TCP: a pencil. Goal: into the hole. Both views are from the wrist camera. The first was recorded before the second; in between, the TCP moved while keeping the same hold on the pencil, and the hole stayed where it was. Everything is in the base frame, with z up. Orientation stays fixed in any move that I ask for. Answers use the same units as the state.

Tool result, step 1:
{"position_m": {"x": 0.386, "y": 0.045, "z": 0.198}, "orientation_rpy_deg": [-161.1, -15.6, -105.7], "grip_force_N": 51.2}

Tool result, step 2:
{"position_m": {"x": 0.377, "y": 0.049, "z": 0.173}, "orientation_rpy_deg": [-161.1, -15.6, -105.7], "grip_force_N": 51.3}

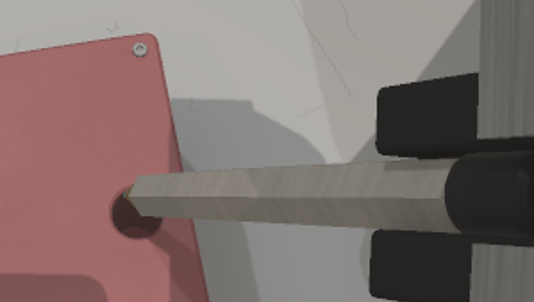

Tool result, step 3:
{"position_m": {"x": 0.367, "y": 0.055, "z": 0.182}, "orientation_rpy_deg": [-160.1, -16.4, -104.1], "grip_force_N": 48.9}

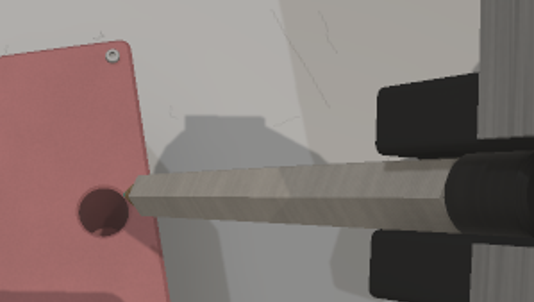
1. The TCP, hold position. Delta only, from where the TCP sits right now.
{"x": 0.000, "y": 0.000, "z": 0.000}
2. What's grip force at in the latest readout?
48.9 N
